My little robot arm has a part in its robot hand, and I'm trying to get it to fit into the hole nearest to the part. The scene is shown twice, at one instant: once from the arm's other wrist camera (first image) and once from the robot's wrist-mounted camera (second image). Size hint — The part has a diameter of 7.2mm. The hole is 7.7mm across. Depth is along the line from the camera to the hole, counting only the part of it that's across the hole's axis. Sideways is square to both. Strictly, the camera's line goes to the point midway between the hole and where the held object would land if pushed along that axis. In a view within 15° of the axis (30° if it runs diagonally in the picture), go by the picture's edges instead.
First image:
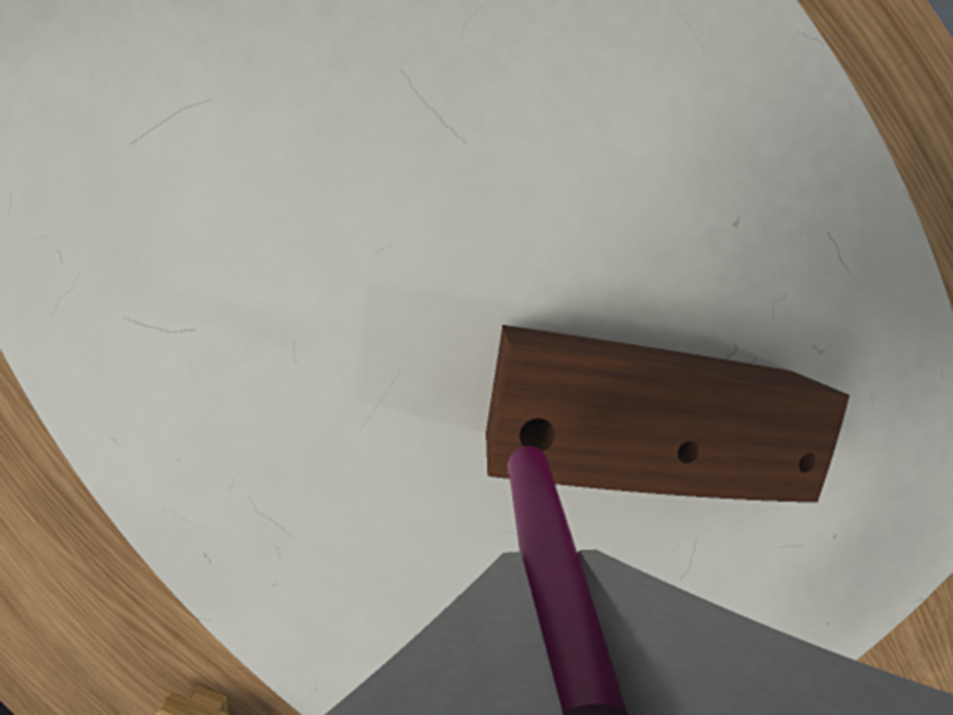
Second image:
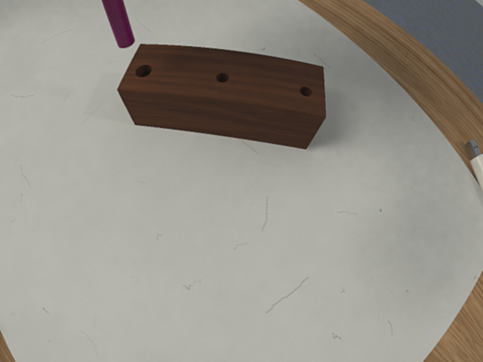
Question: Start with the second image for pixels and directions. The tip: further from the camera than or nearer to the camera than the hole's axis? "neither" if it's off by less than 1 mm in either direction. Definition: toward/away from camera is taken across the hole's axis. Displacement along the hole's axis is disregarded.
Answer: Further

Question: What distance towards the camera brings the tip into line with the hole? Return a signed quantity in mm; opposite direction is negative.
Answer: 1.8

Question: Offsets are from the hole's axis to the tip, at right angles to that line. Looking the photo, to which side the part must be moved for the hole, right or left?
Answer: Right

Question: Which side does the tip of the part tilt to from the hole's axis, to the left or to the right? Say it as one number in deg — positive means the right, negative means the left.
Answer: 0
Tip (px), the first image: [527, 465]
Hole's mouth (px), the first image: [537, 435]
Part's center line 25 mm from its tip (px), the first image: [543, 534]
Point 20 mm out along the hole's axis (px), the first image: [549, 472]
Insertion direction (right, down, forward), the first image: [0.00, -0.19, 0.98]
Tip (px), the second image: [126, 42]
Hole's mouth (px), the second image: [143, 70]
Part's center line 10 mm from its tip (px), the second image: [119, 23]
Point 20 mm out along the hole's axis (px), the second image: [132, 36]
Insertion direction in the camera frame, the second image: [-0.06, 0.35, 0.94]
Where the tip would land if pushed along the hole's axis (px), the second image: [136, 70]
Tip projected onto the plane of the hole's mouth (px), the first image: [520, 434]
